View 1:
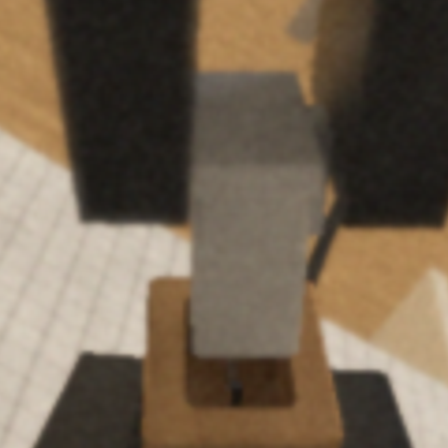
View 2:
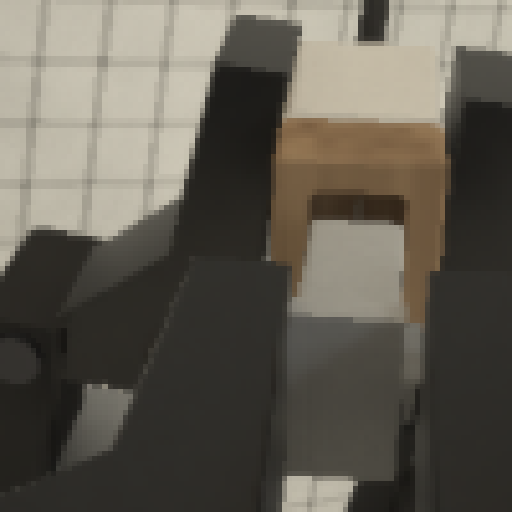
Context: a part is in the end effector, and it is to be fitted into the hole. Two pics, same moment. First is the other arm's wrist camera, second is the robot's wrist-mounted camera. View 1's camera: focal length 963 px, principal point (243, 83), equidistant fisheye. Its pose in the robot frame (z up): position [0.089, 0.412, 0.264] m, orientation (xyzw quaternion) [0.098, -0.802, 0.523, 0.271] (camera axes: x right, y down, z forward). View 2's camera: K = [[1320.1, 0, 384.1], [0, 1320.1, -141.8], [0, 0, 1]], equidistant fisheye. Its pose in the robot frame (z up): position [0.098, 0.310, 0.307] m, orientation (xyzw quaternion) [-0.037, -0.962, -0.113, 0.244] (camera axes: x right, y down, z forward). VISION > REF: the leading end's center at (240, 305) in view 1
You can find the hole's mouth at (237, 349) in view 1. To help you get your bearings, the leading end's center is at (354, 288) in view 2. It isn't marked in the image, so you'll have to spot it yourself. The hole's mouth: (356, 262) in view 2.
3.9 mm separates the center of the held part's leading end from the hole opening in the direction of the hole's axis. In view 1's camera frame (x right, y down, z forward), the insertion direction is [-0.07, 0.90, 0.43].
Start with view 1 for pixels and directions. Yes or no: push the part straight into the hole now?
Yes. It's lined up and straight, so push it straight in.
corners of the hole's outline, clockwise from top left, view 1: (183, 295), (281, 296), (298, 409), (185, 409)
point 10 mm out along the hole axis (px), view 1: (246, 231)
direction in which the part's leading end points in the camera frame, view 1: [-0.04, 0.91, 0.41]
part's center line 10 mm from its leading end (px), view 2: (347, 364)
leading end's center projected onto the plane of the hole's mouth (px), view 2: (356, 261)
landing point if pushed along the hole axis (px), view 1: (236, 348)
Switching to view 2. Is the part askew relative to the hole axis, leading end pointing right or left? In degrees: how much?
right, 1 degree
